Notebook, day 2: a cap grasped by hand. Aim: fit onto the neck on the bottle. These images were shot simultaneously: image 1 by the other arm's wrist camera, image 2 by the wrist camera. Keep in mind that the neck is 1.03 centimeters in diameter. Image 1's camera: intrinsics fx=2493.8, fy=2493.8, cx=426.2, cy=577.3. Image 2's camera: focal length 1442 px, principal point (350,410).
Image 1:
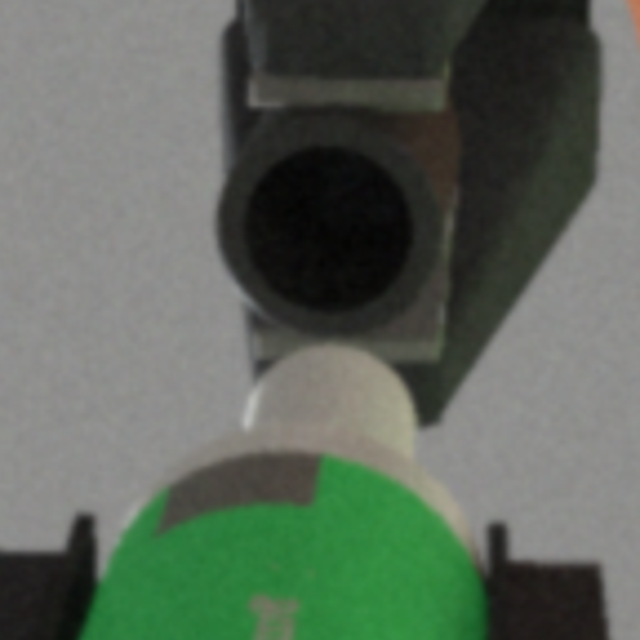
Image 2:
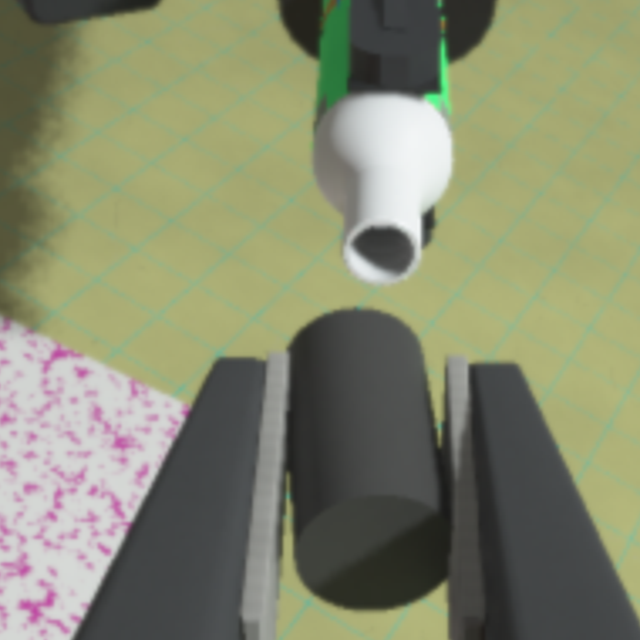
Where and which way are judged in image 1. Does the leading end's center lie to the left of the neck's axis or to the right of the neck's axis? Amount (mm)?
left, 2.7 mm
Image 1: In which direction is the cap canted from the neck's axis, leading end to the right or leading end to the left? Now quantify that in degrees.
left, 2 deg
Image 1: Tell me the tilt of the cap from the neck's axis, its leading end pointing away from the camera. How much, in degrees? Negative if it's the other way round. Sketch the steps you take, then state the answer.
Leading end at (328,230)
30 mm back along its center line: (361,143)
If it were straight, that would be at (355,111)
The difference has a component of 30.0 px further from the camera
At about 11.98 px/mm, that's 30.0 / 11.98 = 2.5 mm
Its rear end leans asin(2.5 / 30) = 5° that way, so its leading end points nearer to the camera
So: -5
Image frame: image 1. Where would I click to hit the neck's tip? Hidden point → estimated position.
(331,422)
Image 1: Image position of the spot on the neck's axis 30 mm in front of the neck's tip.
(361,259)
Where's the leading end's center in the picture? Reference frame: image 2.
(353,363)
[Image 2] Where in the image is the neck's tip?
(381,253)
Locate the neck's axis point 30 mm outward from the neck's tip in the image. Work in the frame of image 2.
(381,396)
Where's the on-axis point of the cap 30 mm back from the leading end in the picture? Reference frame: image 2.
(375,551)
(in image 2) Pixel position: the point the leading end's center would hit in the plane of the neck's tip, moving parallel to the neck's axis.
(357,238)
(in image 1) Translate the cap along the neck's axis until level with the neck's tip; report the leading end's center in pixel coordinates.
(295,372)
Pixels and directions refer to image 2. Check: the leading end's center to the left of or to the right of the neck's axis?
left
